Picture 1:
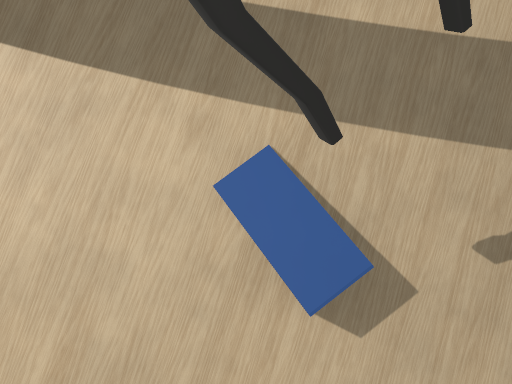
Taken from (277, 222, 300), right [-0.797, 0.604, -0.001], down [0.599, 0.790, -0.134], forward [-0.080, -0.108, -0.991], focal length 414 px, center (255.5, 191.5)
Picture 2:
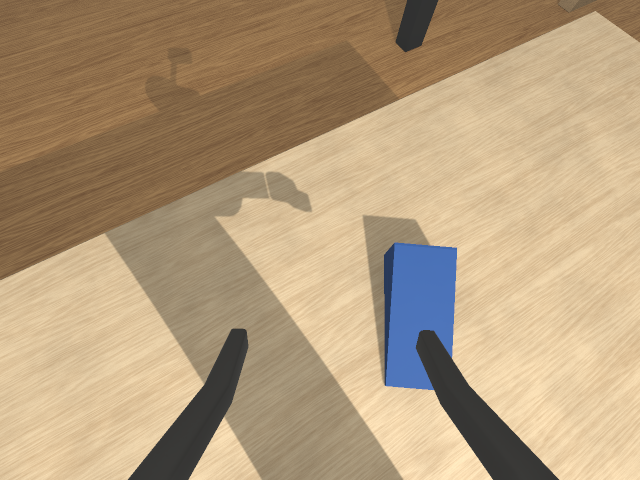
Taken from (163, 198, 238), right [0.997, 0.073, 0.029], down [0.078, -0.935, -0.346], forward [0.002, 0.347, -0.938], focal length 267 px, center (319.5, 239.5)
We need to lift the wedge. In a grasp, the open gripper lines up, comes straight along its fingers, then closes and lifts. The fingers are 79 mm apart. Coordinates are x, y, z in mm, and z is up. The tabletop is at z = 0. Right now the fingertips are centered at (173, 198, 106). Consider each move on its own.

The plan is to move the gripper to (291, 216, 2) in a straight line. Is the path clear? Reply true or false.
false

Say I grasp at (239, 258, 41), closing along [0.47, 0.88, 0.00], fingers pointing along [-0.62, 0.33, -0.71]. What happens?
The fingers miss it, and close on air.

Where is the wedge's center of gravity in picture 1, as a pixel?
(300, 241)

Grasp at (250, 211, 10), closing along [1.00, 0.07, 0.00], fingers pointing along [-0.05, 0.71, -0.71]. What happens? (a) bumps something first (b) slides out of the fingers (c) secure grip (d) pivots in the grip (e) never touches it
c

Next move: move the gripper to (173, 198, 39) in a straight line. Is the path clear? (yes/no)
yes

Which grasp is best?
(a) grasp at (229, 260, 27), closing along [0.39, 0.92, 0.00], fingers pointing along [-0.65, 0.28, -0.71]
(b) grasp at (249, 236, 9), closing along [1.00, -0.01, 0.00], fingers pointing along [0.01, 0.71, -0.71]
(b)

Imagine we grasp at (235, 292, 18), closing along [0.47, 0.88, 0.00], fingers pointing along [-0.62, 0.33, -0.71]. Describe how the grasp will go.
A finger hits the wedge on the way in.

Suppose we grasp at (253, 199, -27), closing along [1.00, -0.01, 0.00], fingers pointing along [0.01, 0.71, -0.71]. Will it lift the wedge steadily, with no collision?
No.

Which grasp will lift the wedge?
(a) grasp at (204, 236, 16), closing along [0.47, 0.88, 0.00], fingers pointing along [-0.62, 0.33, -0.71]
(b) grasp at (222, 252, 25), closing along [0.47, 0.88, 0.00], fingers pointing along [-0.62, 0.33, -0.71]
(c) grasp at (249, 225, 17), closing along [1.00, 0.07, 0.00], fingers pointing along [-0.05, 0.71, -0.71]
(c)

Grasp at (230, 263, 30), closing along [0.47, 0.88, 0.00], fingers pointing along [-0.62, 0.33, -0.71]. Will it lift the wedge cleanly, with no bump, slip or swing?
No

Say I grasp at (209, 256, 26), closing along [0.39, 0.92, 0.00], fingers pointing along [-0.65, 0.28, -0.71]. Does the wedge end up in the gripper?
No
